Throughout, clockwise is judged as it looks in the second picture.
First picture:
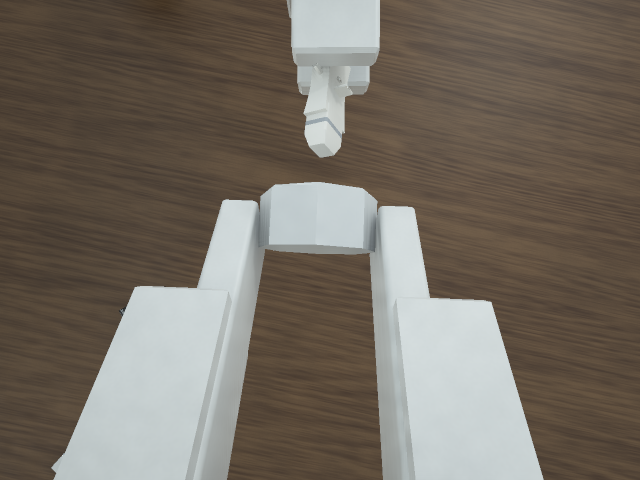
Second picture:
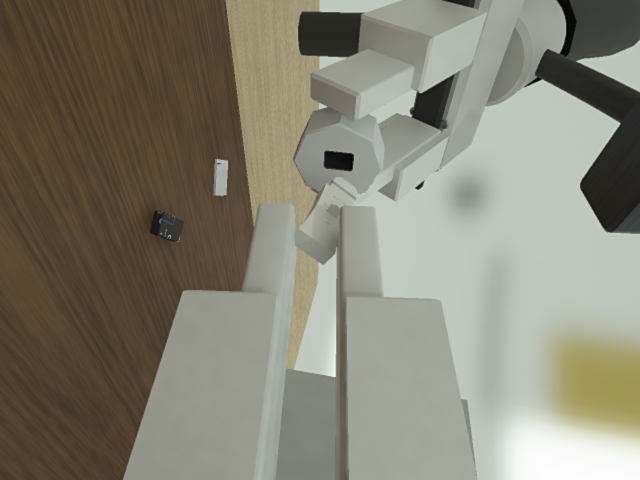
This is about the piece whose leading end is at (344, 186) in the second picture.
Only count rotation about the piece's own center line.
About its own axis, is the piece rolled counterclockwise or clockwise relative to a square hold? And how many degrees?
Clockwise, 29.5°
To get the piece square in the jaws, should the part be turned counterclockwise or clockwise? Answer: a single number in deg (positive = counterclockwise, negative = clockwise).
29.5
